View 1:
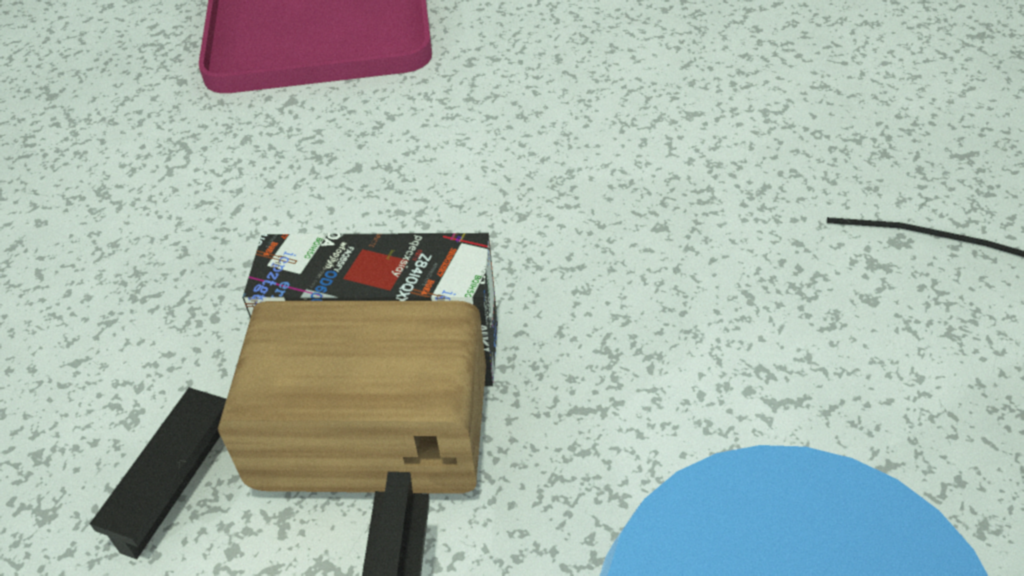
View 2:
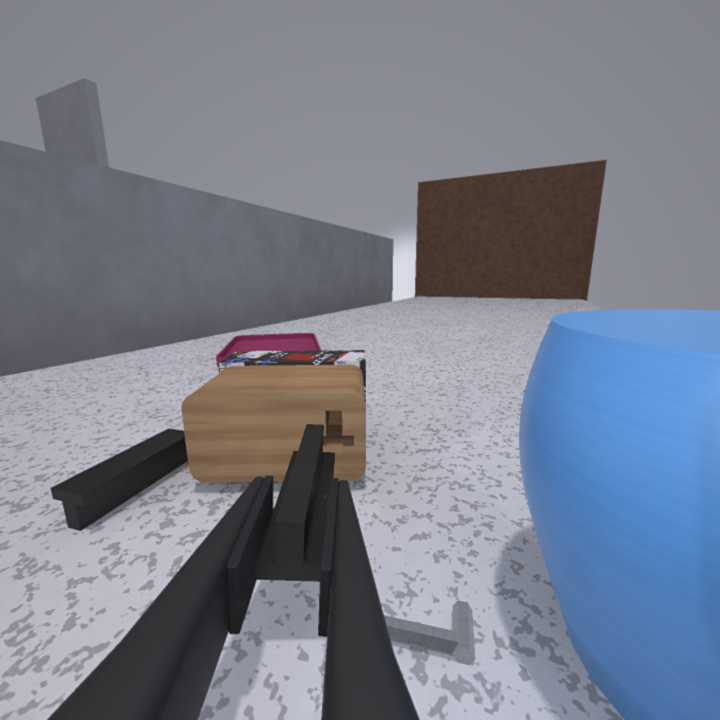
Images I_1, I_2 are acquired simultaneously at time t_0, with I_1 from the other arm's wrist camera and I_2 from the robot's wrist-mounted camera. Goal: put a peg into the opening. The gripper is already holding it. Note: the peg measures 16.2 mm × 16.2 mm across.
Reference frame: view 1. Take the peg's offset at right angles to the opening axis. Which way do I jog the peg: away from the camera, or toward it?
toward
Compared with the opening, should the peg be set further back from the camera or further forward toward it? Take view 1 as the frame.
Further forward
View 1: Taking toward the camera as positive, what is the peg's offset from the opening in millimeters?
-2 mm
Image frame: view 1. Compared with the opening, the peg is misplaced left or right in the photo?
Left
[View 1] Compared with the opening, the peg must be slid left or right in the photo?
Right
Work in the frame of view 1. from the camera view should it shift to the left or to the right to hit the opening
to the right
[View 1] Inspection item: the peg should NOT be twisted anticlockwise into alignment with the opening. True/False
False
